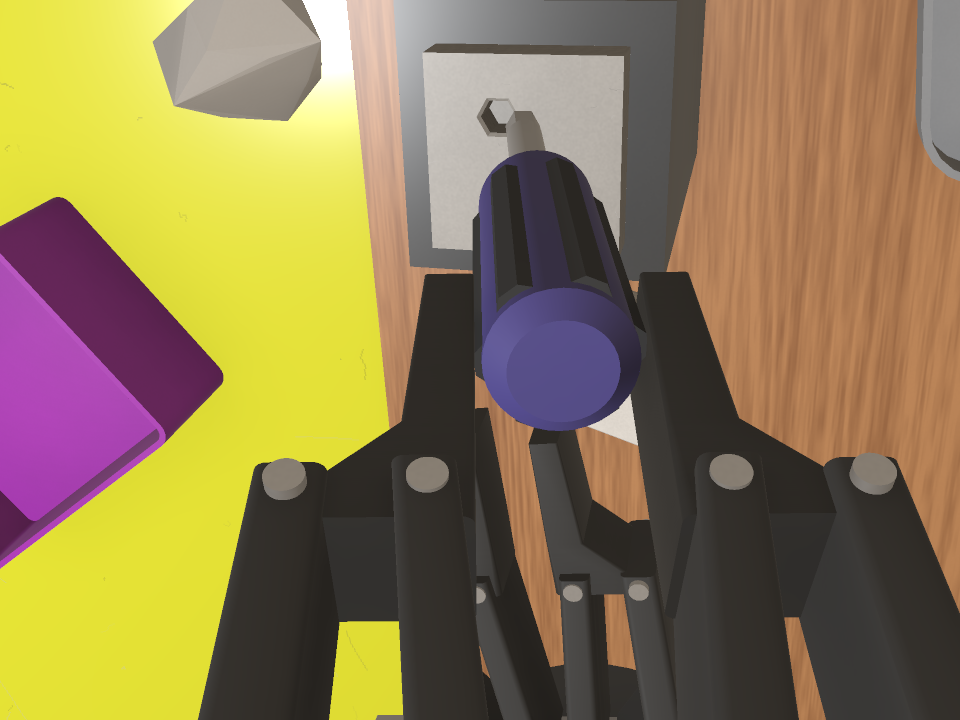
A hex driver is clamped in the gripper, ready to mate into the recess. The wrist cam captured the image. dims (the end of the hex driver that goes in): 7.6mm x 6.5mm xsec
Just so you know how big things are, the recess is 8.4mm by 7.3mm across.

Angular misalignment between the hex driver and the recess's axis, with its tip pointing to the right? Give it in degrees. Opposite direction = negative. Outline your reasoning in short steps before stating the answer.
Tip at (522, 125)
50 mm back along its center line: (534, 195)
If it were straight, that would be at (465, 194)
The difference has a component of 67.0 px to the right
At about 5.41 px/mm, that's 67.0 / 5.41 = 12.4 mm
Its tail end leans asin(12.4 / 50) = 14° that way, so its tip points to the left
So: -14
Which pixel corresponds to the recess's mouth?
(498, 117)
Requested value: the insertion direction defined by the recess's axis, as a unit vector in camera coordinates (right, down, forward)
[0.24, -0.44, 0.87]
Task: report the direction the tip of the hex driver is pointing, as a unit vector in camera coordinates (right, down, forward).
[-0.01, -0.44, 0.90]
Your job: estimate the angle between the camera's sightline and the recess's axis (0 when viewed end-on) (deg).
19
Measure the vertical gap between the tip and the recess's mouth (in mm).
4.9
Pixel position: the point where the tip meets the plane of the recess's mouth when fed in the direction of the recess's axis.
(527, 119)
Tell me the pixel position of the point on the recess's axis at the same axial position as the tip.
(493, 123)
